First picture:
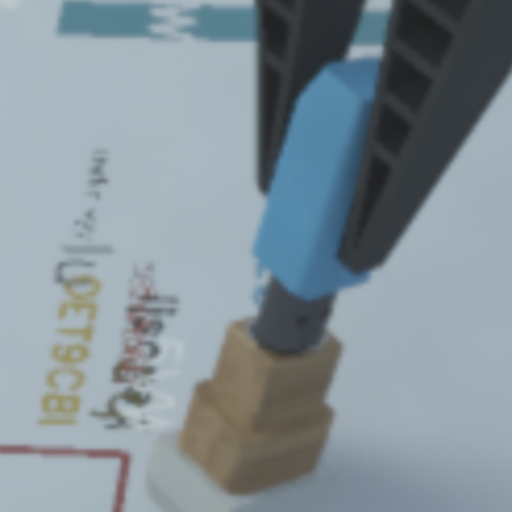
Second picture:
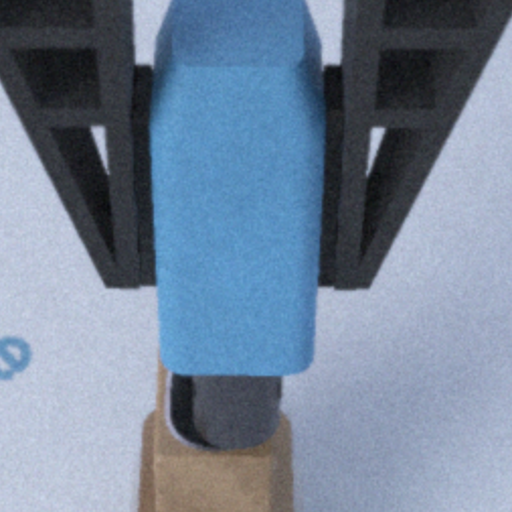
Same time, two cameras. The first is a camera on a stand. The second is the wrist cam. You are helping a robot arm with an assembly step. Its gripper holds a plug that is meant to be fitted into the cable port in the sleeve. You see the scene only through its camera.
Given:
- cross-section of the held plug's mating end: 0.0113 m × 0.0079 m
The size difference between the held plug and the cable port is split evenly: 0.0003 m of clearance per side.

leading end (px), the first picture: (288, 332)
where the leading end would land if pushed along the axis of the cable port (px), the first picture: (284, 344)
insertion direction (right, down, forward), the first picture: [-0.27, 0.84, 0.48]
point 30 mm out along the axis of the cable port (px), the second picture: (213, 162)
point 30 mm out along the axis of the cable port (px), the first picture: (341, 165)
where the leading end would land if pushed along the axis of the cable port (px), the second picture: (236, 416)
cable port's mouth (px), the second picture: (215, 397)
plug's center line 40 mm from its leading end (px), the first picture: (362, 104)

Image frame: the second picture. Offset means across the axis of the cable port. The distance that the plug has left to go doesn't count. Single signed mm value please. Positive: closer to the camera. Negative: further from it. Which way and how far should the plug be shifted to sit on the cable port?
-2.2
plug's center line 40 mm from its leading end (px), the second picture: (237, 66)
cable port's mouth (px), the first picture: (287, 332)
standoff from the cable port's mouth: 2.1 mm
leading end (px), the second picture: (236, 401)

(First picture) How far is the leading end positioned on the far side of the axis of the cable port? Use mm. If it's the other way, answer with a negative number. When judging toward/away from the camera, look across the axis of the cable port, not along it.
-3.0
